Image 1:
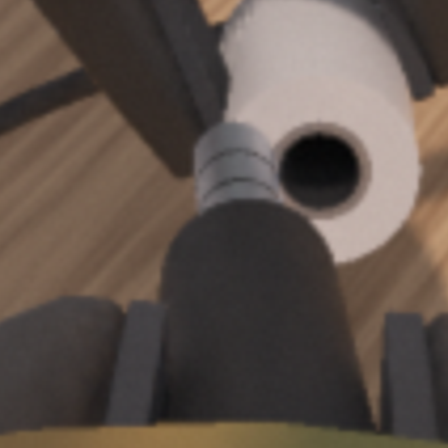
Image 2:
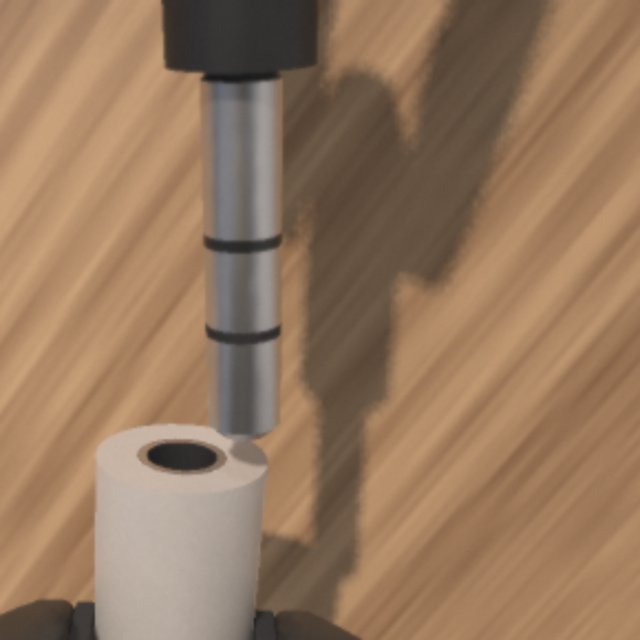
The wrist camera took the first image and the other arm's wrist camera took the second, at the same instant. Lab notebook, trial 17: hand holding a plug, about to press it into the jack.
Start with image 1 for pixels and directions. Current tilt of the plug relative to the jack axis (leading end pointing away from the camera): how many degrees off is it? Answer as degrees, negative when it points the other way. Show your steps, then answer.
Leading end at [233, 157]
50 mm back along its center line: [263, 401]
If it were straight, that would be at [201, 439]
The difference has a component of 39.2 px nearer to the camera
At about 16.3 px/mm, that's 39.2 / 16.3 = 2.4 mm
Its back end leans asin(2.4 / 50) = 3° that way, so its leading end points further from the camera
=> 3
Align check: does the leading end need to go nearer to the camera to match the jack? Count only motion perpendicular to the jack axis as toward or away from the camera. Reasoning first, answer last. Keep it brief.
Image 1: leading end at [233, 157], jack at [319, 171]
Image 2: leading end at [244, 430], jack at [182, 456]
Let g be the gap along the axis, d the offset away from image 1's camera, and s the offset to the right in image 1
s ≈ -7.0 mm
In image 1 it looks -1.2 mm out along the axis: 0.32 g + 0.94 d + 0.06 s = -1.2
In image 2 it looks 2.5 mm out along the axis: 0.92 g + 0.37 d + 0.16 s = 2.5
Solving: g = 4.9 mm, d = -2.5 mm
=> No
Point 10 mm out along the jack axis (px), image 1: [320, 213]
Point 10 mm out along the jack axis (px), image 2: [187, 354]
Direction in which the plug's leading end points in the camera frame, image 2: [0.03, 0.88, 0.47]
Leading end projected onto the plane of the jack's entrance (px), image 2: [240, 481]
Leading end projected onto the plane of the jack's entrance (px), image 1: [235, 137]
